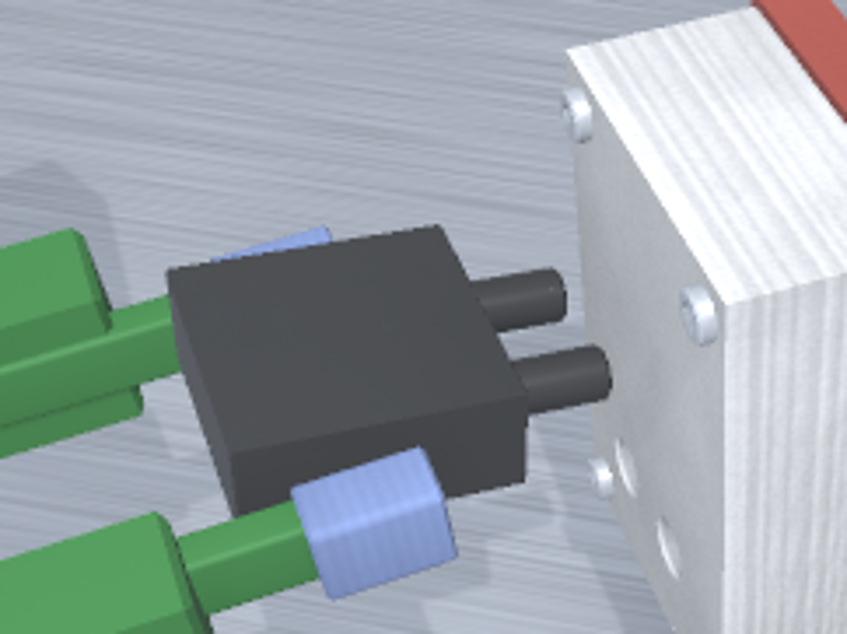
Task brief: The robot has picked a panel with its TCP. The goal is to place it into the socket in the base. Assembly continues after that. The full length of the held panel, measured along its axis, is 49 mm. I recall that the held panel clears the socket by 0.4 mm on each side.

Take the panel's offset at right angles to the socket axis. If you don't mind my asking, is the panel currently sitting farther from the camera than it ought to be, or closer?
closer

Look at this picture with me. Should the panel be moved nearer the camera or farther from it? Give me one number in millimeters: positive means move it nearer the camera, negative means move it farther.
-8.1 mm

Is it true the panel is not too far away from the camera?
Yes

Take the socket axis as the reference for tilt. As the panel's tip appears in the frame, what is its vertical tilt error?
Tip tilted down

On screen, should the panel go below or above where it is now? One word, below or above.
below

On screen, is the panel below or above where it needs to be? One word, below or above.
above

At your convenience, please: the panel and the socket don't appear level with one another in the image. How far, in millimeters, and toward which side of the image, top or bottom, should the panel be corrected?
Toward the bottom, 24.7 mm

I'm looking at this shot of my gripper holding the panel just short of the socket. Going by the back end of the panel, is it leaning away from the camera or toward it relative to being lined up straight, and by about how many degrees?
Toward the camera, 5°
